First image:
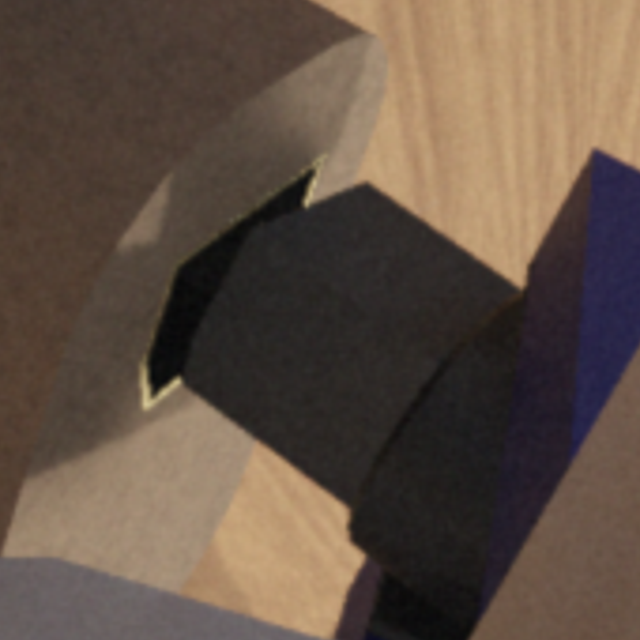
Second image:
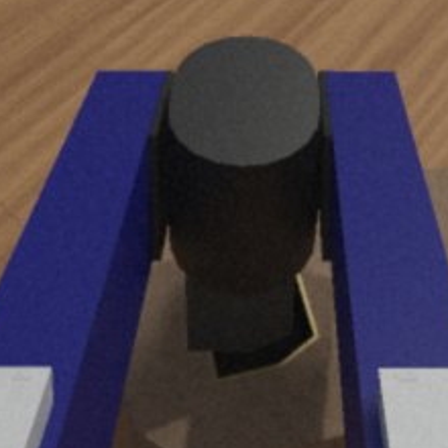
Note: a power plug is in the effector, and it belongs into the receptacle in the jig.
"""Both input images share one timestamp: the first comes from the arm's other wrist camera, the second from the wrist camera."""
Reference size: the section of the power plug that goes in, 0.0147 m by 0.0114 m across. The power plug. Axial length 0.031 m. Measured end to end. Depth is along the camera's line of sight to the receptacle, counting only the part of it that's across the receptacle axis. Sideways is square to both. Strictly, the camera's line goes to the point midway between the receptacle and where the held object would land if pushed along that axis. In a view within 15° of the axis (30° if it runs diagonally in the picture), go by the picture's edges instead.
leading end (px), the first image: (266, 279)
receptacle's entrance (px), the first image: (226, 286)
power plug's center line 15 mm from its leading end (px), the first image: (471, 427)
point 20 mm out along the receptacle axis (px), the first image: (513, 464)
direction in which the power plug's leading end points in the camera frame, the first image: [-0.82, -0.53, 0.19]
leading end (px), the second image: (242, 294)
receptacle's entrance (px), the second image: (255, 308)
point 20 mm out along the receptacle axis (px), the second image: (245, 188)
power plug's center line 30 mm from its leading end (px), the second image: (245, 104)
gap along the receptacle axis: 1.9 mm
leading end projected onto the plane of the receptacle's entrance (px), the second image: (243, 304)
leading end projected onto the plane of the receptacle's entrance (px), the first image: (240, 263)
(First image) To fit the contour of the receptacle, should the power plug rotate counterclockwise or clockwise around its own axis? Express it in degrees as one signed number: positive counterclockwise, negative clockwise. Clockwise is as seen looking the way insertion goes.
13.8
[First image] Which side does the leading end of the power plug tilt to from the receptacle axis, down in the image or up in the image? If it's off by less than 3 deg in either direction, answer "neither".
up
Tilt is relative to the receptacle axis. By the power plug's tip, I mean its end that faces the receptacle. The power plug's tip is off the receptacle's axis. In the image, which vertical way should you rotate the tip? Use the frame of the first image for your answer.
Down
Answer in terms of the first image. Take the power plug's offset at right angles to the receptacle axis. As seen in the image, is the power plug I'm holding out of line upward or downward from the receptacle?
upward
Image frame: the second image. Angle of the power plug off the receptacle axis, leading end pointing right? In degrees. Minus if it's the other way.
-3.8
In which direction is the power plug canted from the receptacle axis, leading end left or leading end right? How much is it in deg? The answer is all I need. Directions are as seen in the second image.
left, 3.8 deg
